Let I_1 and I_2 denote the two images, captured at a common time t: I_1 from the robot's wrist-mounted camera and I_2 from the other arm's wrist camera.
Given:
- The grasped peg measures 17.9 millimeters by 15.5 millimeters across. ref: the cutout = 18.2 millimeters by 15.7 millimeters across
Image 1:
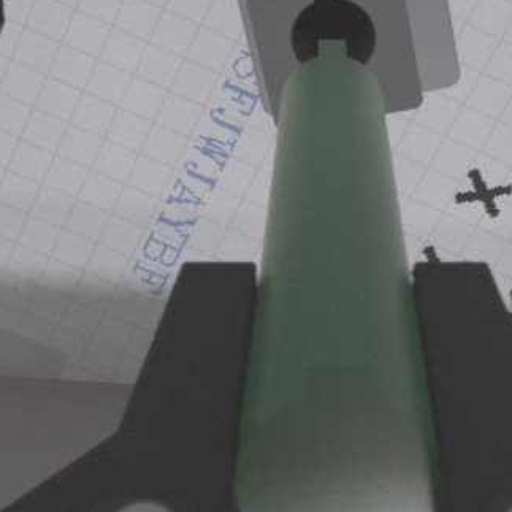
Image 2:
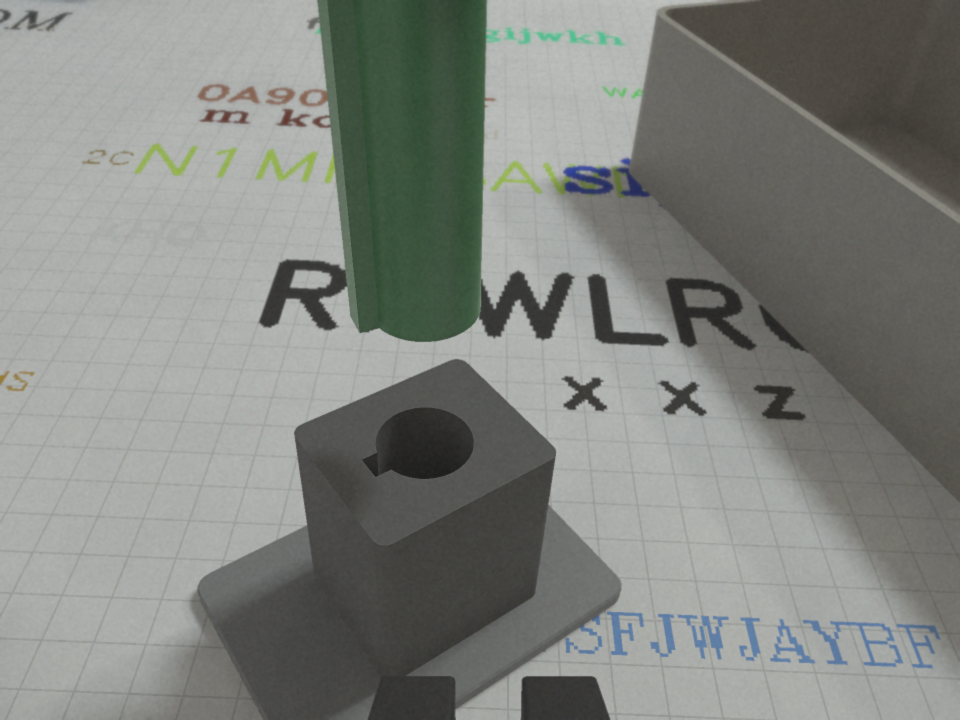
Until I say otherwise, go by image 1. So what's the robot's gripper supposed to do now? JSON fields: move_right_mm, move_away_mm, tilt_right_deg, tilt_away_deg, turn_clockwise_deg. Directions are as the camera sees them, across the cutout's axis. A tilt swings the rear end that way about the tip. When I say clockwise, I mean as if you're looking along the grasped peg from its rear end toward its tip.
{"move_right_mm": 0.1, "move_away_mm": 0.0, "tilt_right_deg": -1, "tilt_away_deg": 1, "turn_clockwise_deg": -11}
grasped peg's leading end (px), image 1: (332, 102)
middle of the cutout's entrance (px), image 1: (333, 38)
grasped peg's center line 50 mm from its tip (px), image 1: (335, 316)
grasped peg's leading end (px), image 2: (425, 306)
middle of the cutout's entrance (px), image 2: (424, 441)
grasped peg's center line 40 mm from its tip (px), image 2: (415, 12)
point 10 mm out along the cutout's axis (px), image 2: (425, 396)
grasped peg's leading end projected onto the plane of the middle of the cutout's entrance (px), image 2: (424, 442)
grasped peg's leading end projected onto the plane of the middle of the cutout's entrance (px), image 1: (332, 38)
